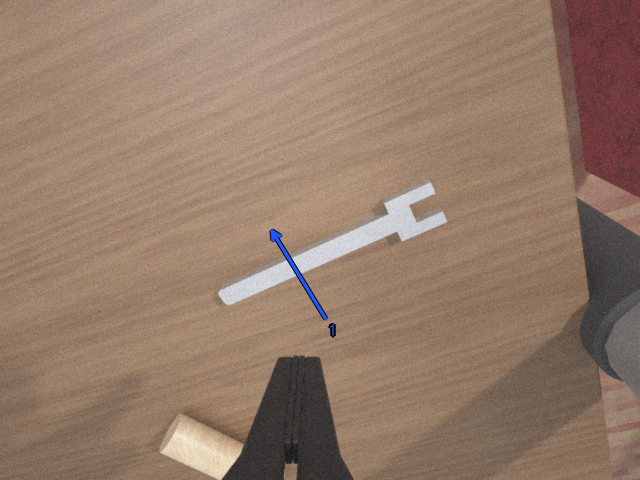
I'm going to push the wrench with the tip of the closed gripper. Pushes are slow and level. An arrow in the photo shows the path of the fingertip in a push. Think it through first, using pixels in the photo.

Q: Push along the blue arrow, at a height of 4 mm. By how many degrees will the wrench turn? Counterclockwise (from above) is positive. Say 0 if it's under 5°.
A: Center of mass: (333, 246)
Path: (325, 318) to (272, 231)
Looking along the push, its line passes 31 mm left of the center of mass.
Pushing on the left turns it clockwise.
Answer: -27
